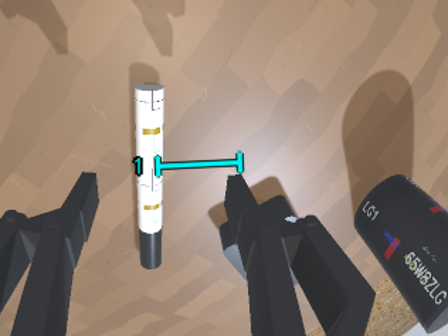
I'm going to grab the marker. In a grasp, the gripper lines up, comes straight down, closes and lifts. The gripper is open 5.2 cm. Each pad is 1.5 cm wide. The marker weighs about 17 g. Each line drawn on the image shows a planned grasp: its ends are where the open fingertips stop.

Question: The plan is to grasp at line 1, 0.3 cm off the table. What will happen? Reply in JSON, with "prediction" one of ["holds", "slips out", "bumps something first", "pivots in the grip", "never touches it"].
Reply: {"prediction": "bumps something first"}
